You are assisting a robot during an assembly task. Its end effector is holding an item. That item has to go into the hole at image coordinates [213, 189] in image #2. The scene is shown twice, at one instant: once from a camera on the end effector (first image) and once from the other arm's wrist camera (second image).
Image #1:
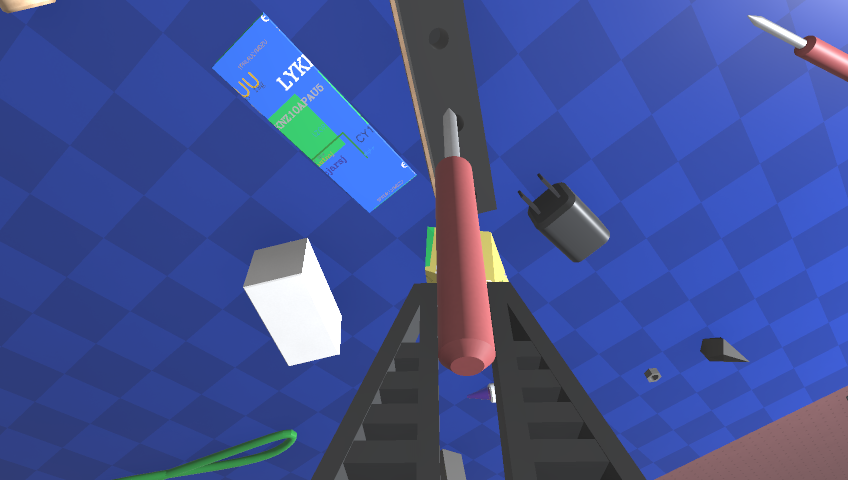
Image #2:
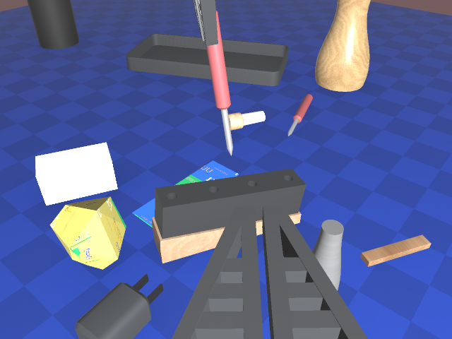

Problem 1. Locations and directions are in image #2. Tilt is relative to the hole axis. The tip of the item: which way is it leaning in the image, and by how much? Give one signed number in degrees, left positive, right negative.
-15°
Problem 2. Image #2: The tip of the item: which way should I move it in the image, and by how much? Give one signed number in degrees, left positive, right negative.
15°
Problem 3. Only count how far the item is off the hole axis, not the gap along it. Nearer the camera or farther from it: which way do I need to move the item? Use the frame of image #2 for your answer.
Nearer the camera.
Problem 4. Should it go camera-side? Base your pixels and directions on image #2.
Yes.
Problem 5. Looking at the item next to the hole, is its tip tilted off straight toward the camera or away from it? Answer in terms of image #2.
Its tip is tilted off toward the camera.
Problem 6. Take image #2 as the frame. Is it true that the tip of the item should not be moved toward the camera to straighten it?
Yes
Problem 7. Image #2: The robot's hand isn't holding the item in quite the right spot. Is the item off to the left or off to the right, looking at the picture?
It's off to the right.
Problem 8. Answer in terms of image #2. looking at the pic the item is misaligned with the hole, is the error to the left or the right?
to the right
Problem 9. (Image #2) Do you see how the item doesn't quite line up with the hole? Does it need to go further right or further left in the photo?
It needs to go further left.
